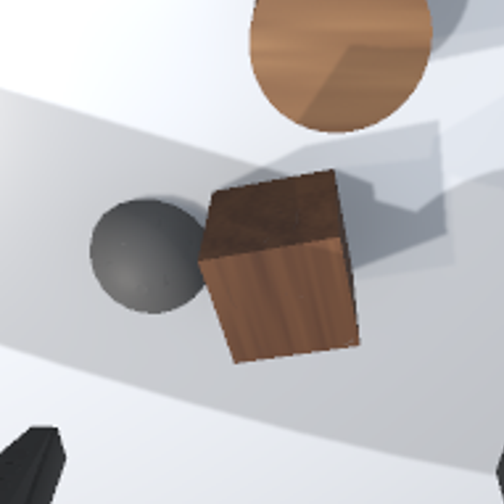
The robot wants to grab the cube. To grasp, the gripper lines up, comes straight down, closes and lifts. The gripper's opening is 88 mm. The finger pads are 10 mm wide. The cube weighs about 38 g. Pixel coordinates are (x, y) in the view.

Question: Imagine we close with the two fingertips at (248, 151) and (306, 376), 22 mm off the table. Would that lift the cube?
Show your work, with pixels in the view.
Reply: Way in: clear.
The fingers overlap it by 18 mm from their tips.
Width at the pads: 39 mm
Once gripped, the pads press on it head-on.
Weight: about 38 g
Center of mass: (284, 266), 2 mm horizontally from the middle of where it's gripped
The pads can hold that.
Answer: Yes
